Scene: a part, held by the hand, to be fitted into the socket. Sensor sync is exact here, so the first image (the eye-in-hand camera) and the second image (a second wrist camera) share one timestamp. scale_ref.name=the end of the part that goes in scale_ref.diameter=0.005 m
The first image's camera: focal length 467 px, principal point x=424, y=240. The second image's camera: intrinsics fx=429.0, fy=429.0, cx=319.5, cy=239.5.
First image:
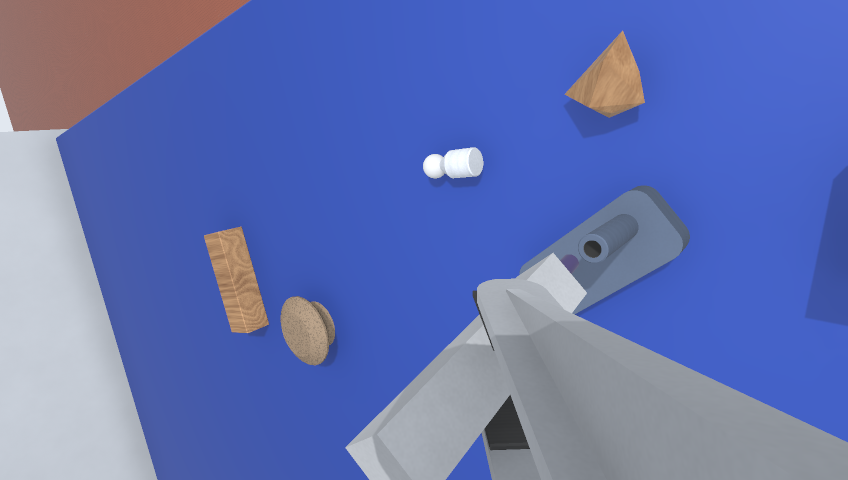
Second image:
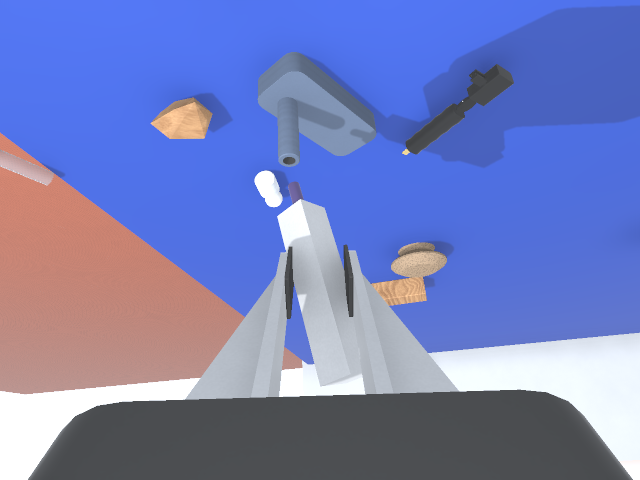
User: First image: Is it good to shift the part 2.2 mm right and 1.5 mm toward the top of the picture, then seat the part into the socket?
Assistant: No. Tilt the part's back end 12° toward the top of the picture, pivoting on its tip. Then make that move, and push it straight in.
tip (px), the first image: x=570, y=261
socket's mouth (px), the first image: x=592, y=249
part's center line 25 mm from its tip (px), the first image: x=532, y=305
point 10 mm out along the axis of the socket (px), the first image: x=580, y=257
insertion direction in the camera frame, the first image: [0.63, -0.23, 0.74]
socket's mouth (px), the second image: x=289, y=160
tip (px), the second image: x=293, y=184
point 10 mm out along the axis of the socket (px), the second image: x=289, y=179
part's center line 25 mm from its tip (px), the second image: x=307, y=235
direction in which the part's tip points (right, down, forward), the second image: [-0.26, -0.87, 0.43]
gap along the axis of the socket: 11.1 mm
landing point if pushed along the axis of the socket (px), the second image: x=292, y=163
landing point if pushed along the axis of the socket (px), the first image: x=584, y=252
